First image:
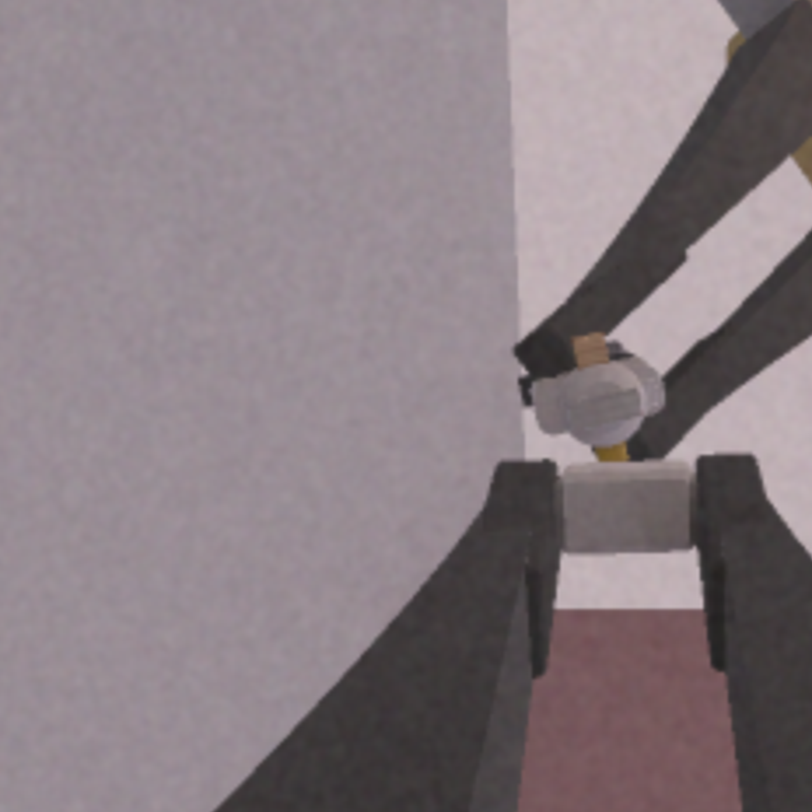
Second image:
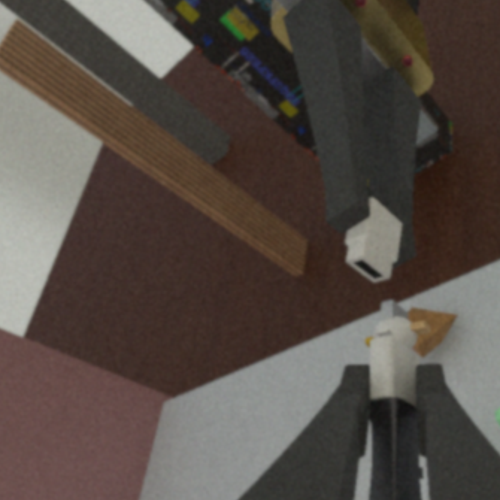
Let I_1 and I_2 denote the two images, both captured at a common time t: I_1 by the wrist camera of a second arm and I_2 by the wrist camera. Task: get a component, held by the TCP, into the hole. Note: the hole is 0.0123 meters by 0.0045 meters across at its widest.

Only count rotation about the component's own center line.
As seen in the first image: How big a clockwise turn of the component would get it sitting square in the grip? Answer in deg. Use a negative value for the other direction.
-26.8
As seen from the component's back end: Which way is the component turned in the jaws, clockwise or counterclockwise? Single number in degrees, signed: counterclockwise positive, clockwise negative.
26.8
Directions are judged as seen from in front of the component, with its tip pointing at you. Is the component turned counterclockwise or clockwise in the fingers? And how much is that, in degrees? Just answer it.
26.8° clockwise
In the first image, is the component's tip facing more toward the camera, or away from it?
toward
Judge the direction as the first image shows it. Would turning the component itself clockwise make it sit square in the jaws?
no
